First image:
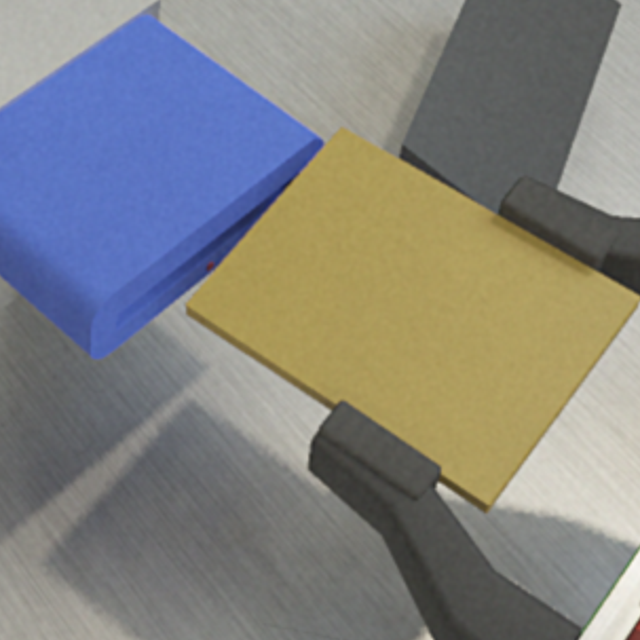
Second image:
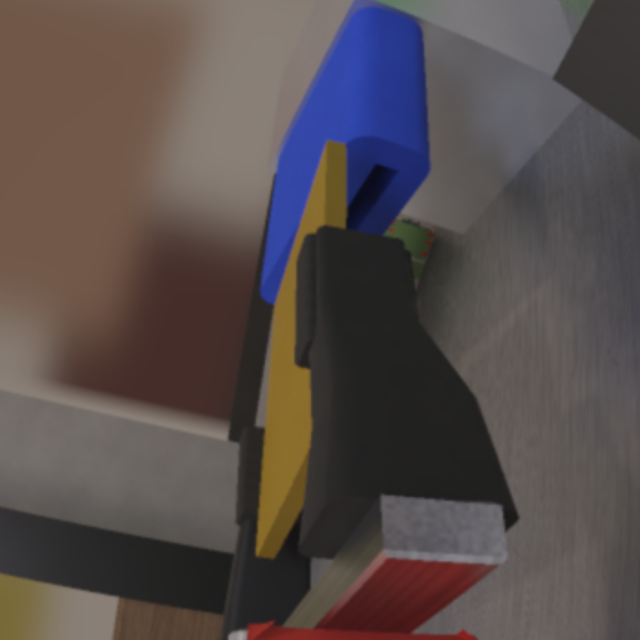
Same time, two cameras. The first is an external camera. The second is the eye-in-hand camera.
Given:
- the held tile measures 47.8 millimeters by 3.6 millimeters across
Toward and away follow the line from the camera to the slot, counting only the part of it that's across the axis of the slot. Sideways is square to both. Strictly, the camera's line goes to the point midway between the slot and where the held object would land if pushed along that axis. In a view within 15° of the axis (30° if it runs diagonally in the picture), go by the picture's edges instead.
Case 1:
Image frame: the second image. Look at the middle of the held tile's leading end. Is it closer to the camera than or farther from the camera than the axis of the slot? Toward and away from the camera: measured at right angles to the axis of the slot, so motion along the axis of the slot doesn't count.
Closer

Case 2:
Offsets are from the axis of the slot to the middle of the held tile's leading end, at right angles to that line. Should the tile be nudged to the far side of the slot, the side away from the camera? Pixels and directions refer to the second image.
Yes

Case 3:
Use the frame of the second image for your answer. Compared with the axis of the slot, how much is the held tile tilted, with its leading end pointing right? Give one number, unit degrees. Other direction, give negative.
-2

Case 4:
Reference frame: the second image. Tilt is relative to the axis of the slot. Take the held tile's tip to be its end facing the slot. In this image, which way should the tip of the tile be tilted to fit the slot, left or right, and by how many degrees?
Right, 2 degrees

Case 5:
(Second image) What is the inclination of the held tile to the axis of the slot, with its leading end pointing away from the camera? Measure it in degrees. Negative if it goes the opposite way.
+6

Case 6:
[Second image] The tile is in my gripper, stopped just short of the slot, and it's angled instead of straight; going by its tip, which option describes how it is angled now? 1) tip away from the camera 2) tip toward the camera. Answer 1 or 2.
1

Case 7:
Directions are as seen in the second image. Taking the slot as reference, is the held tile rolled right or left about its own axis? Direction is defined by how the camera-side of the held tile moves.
Left

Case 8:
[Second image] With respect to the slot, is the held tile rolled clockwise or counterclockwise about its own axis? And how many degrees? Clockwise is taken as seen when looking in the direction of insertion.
8 deg counterclockwise
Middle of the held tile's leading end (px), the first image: (265, 217)
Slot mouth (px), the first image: (210, 249)
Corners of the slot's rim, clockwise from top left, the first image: (116, 315), (300, 171), (297, 188), (116, 331)
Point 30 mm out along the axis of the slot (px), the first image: (333, 346)
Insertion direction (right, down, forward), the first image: [-0.67, -0.54, 0.51]
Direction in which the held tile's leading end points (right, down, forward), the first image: [-0.75, -0.48, 0.46]
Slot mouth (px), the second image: (339, 238)
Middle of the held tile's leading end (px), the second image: (306, 231)
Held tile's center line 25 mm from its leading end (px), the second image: (301, 325)
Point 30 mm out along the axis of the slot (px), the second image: (332, 355)
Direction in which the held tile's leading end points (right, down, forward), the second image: [0.03, -0.84, 0.55]
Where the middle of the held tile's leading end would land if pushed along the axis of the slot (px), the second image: (308, 207)
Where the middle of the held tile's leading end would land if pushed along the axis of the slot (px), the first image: (238, 197)
